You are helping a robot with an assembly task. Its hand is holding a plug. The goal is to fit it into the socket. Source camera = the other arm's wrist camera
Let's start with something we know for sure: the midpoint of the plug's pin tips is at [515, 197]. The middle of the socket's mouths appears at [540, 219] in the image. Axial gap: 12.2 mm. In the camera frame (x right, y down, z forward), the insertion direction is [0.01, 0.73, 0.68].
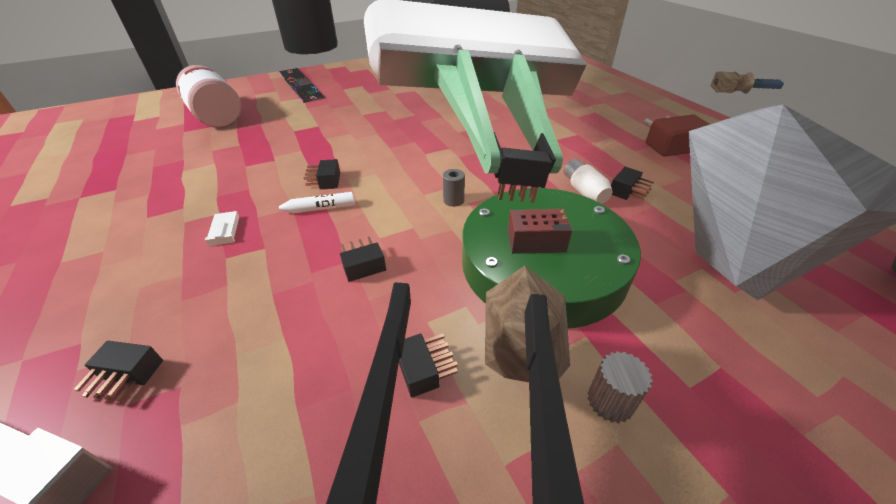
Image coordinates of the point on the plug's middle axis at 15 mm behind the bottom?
[522, 168]
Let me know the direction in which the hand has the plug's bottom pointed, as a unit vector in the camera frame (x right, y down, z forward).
[-0.11, 0.80, 0.59]
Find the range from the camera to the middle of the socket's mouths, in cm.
20.2 cm
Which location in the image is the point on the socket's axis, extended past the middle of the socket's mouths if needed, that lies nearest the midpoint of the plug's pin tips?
[544, 199]
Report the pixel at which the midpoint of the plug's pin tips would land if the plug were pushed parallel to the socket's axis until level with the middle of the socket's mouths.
[513, 218]
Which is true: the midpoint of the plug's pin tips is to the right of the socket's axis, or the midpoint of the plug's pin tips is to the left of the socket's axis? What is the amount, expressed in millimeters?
left, 13.1 mm
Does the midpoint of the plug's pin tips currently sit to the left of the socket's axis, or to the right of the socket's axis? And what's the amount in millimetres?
left, 13.1 mm
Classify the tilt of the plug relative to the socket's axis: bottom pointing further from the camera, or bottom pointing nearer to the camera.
nearer
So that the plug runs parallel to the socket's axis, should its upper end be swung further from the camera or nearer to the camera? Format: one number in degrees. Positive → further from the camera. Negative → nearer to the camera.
-8
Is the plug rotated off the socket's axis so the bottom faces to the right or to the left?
left
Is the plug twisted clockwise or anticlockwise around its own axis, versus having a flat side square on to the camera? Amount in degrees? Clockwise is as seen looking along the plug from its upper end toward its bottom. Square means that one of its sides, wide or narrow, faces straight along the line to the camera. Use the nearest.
anticlockwise, 15 degrees
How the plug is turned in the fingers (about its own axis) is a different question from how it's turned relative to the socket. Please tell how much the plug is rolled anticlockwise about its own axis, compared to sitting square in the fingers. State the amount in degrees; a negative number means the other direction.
-13
